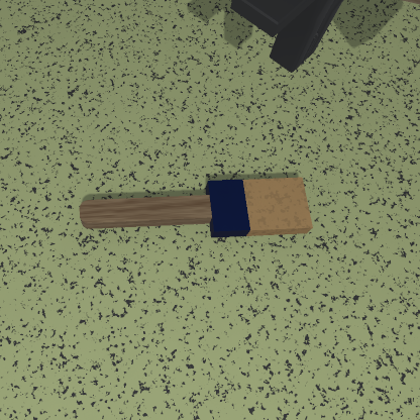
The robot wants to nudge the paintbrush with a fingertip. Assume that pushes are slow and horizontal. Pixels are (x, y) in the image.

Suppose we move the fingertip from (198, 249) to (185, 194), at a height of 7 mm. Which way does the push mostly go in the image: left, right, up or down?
up

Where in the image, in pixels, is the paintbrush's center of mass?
(211, 209)

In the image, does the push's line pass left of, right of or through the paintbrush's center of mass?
Left of it

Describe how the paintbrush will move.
It slides, and turns clockwise by about 25° (seen from above).
